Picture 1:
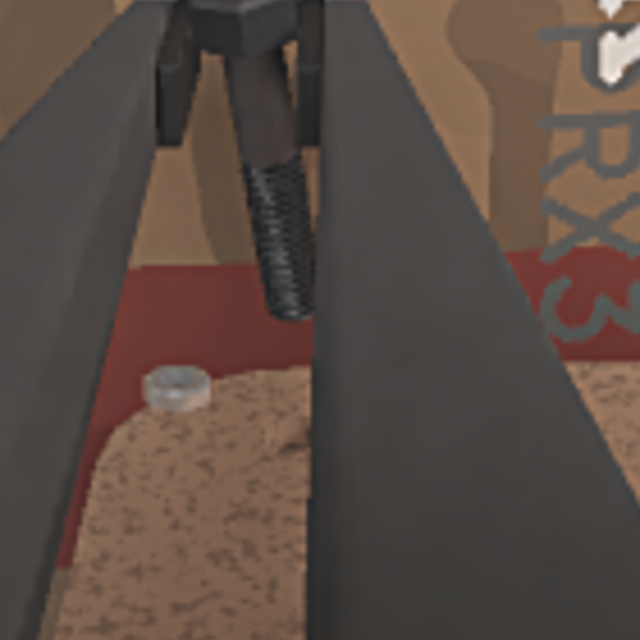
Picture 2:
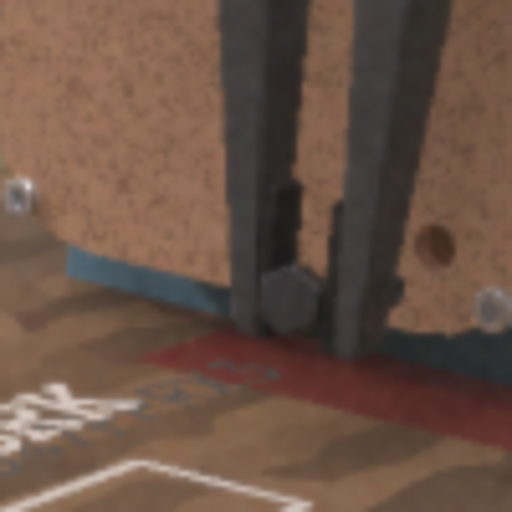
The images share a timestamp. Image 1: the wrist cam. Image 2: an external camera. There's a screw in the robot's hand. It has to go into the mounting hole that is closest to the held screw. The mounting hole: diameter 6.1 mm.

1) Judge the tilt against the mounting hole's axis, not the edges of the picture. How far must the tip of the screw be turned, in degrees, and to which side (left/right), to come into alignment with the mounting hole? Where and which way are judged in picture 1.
8 degrees, left

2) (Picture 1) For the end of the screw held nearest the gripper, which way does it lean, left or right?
left

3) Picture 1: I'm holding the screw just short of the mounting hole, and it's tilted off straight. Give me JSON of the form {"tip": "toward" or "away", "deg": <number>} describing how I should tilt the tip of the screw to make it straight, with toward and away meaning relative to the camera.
{"tip": "toward", "deg": 8}

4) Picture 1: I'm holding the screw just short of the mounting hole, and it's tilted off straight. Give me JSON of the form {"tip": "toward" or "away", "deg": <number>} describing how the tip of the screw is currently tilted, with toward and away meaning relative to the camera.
{"tip": "away", "deg": 8}

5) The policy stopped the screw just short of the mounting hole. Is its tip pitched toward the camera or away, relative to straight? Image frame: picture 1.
Its tip is pitched away from the camera.

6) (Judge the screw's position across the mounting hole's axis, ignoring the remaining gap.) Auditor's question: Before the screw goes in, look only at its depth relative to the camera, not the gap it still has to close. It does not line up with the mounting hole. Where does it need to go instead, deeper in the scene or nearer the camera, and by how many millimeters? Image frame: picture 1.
Nearer the camera, 3.9 mm
